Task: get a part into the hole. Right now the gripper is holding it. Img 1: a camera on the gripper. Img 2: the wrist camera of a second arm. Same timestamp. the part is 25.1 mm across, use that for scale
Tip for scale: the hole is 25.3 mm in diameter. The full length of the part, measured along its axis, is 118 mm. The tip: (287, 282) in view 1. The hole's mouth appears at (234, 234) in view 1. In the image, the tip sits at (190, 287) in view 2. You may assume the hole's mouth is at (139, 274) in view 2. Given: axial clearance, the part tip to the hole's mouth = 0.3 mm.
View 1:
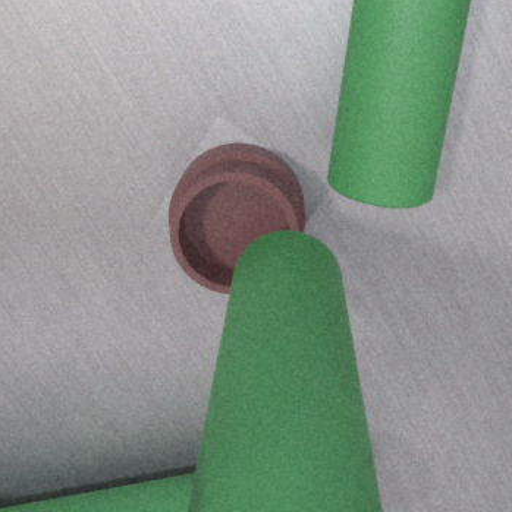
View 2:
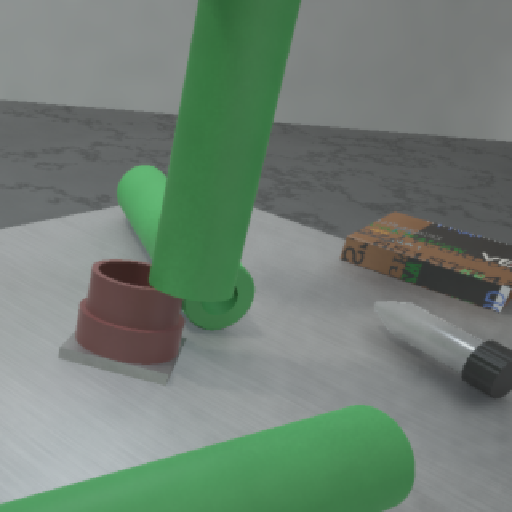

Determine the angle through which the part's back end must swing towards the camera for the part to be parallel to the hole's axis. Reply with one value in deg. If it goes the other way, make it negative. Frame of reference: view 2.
0
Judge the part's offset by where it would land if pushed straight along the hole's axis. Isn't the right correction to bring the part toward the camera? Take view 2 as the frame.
No
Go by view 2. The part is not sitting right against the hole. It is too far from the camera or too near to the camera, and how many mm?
Too near to the camera, by 5.1 mm.
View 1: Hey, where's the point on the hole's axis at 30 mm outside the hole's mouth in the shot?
(225, 284)
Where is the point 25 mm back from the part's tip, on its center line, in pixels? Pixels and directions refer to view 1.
(287, 329)
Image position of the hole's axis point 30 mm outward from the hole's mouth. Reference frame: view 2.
(157, 173)
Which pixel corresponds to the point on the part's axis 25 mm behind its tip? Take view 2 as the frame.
(207, 202)
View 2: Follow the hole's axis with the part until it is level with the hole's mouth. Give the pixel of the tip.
(190, 288)
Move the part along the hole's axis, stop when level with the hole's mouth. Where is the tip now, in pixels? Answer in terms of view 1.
(287, 281)
